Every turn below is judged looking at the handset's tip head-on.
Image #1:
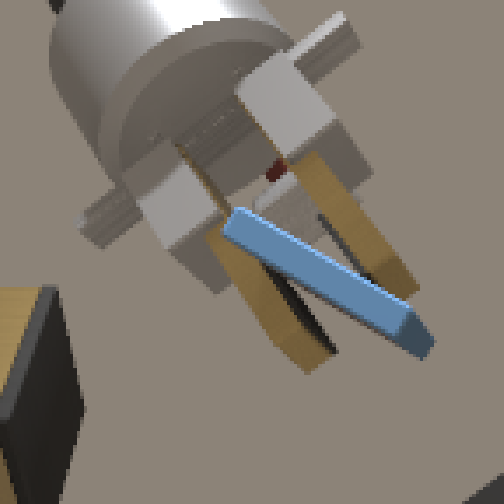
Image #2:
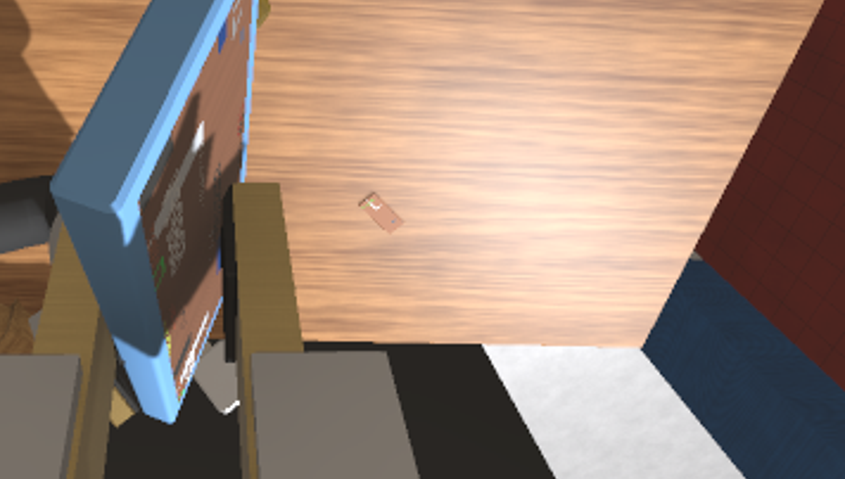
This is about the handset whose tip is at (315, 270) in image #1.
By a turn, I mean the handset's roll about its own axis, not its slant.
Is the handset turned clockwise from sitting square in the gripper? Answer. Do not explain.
No
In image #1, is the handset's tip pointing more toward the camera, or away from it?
Toward
